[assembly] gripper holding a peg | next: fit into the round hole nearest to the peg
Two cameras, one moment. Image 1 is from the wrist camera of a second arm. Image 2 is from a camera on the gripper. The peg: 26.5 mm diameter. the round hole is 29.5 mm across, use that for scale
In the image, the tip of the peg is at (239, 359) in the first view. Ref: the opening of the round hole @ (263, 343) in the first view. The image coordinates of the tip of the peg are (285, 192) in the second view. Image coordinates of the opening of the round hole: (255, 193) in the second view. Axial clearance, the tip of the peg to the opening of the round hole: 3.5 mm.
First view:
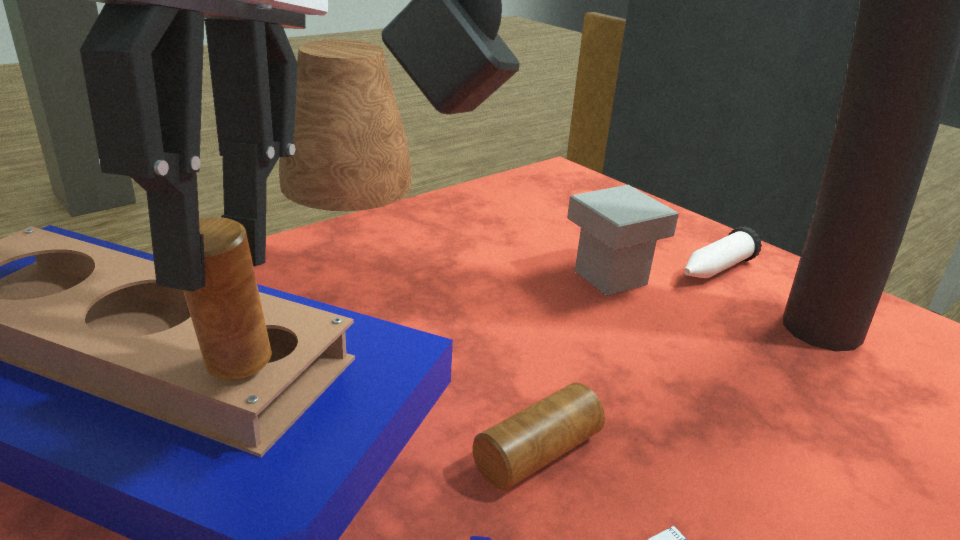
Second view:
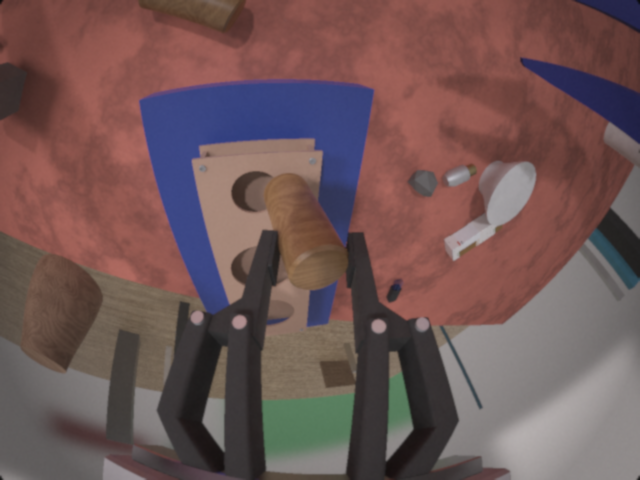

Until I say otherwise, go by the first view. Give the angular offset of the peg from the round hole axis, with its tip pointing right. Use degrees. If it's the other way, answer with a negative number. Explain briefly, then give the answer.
Tip at (239, 359)
50 mm back along its center line: (214, 261)
If it were straight, that would be at (224, 254)
The difference has a component of 10.7 px left
At about 2.81 px/mm, that's 10.7 / 2.81 = 3.8 mm
Its back end leans asin(3.8 / 50) = 4° that way, so its tip points right
Final answer: +4

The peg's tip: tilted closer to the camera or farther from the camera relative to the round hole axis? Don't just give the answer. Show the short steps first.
If it were straight, the peg would be seen about 54° from end-on
It's seen about 50° from end-on
Its back end leans 54 - 50 = 4° closer to the camera, so its tip points farther from the camera
Final answer: Farther

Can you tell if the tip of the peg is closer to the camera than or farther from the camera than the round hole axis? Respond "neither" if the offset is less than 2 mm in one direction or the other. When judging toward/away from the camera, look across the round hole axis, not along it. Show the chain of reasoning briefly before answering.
The first view: tip at (239, 359), round hole at (263, 343)
The second view: tip at (285, 192), round hole at (255, 193)
Let g be the gap along the axis, d the offset away from the first view's camera, and s the offset to the right in the first view
s ≈ -10.6 mm
In the first view it looks -5.3 mm out along the axis: 0.82 g + 0.57 d + 0.01 s = -5.3
In the second view it looks 17.5 mm across the axis (right is positive): -0.72 d - 0.69 s = 17.5
Solving: g = 3.5 mm, d = -14.1 mm
Final answer: Closer

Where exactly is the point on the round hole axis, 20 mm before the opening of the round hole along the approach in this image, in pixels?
(259, 305)

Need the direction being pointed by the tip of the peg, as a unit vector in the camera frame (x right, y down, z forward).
[-0.01, 0.82, 0.58]

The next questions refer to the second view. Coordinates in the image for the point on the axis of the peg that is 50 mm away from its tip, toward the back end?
(311, 251)

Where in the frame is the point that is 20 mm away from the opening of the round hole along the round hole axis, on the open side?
(256, 212)

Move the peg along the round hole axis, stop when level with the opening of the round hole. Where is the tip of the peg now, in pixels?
(285, 189)

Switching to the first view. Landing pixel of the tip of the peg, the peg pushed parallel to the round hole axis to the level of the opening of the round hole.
(240, 366)

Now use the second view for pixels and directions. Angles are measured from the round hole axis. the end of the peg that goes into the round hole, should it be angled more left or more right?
right

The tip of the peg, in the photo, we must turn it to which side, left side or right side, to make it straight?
right
